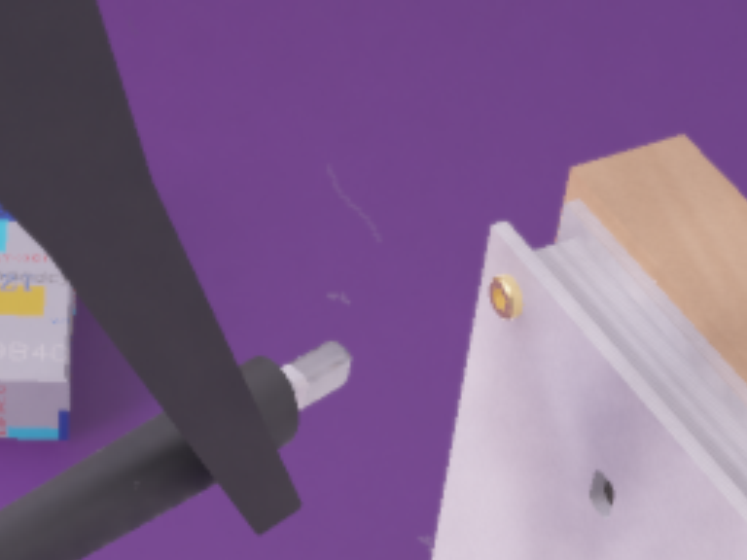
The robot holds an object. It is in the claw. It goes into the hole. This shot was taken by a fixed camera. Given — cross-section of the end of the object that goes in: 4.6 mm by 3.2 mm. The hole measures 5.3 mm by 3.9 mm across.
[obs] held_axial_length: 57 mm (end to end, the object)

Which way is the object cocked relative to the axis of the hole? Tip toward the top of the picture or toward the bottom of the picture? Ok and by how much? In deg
up, 11°
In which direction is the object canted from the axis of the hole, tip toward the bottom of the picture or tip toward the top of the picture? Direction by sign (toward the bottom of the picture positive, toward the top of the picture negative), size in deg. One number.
-11
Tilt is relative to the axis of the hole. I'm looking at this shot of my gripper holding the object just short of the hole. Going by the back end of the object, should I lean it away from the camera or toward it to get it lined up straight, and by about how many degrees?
Away from the camera, 10°
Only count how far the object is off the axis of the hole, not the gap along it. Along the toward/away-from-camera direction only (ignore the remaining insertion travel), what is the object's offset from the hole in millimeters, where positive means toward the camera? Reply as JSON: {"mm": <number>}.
{"mm": 7}
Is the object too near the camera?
Yes
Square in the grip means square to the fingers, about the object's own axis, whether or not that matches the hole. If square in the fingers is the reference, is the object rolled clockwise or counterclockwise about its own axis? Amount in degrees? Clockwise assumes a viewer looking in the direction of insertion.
Can't tell exactly from this view: probably between 12° clockwise and 18° counterclockwise. A closer look or another angle would help.
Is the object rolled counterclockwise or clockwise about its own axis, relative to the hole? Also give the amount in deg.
Can't tell exactly from this view: somewhere between 27° clockwise and 2° counterclockwise. I'd look again from closer, or from another side.
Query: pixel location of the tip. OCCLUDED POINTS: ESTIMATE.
[339, 360]
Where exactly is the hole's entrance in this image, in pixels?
[601, 494]
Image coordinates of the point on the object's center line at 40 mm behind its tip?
[20, 546]
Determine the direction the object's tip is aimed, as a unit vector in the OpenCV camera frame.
[0.72, -0.47, 0.52]
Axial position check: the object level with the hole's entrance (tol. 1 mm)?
no
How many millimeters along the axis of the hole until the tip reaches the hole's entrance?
27 mm
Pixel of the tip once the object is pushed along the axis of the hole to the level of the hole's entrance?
[566, 288]
